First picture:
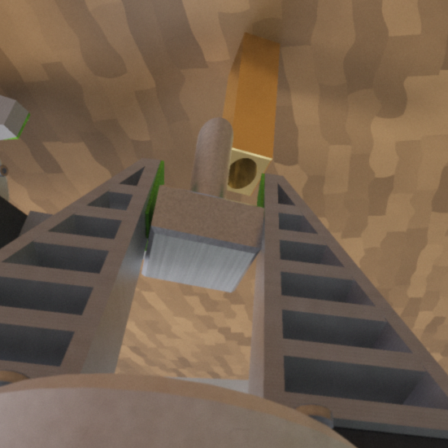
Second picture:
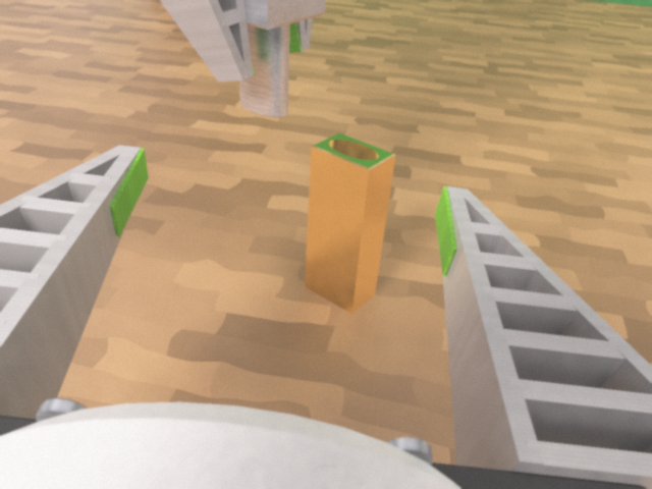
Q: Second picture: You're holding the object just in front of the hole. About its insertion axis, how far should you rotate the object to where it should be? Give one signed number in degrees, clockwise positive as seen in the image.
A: +2°
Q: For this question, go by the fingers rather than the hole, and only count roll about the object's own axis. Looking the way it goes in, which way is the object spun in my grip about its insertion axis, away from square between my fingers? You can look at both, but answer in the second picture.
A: Clockwise
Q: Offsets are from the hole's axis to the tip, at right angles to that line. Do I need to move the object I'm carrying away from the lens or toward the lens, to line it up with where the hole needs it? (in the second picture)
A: I need to move it toward the lens.
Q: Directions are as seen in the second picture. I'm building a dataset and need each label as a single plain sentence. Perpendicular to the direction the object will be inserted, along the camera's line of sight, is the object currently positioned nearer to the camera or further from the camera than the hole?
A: It is positioned further from the camera.
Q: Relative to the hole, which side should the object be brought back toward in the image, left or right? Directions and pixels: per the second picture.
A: Right
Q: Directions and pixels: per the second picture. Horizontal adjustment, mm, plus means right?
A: 26.5 mm
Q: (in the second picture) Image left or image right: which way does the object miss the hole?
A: Image left
